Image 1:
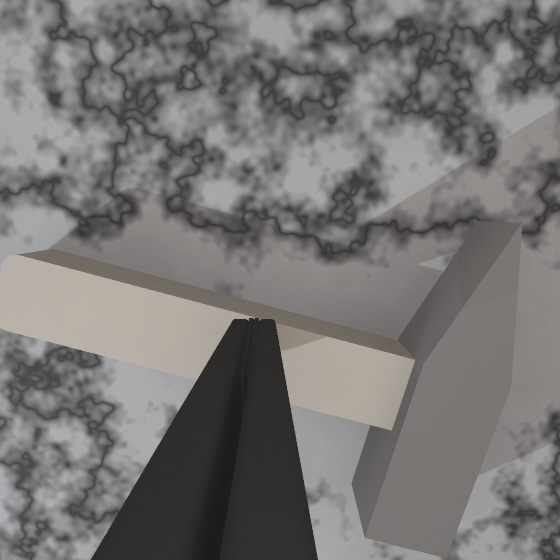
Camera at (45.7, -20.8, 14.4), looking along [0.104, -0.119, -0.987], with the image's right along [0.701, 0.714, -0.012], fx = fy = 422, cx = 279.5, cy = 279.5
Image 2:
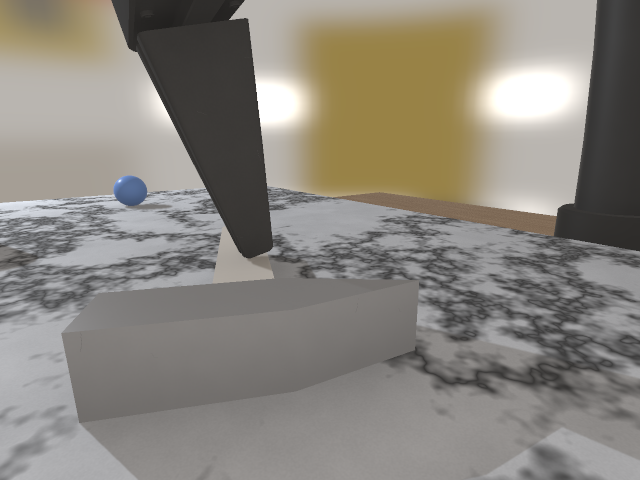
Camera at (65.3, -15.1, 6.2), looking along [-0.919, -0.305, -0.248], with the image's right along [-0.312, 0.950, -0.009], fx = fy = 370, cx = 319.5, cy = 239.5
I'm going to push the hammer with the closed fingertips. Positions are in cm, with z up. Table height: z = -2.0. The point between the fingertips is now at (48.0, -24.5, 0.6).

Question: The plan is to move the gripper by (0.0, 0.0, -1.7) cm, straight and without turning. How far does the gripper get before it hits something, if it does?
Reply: About 0.1 cm

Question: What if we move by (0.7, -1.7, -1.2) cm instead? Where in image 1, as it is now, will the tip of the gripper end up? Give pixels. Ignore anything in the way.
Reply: (238, 372)
